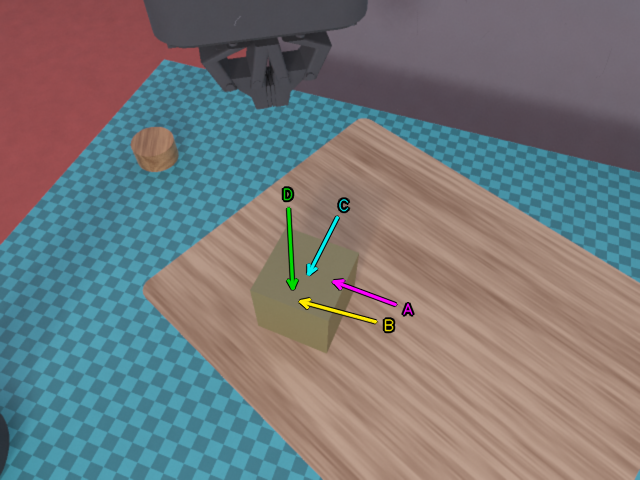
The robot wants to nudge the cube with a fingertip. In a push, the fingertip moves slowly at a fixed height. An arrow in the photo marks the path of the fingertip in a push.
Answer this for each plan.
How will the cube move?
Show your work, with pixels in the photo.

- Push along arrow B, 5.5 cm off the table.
Center of mass: [306, 290]
Path: [375, 321] to [300, 301]
Looking along the push, its line passes 2.2 cm left of the center of mass.
Pushing on the left turns it clockwise.
Answer: It slides, and turns clockwise by about 40° (seen from above).
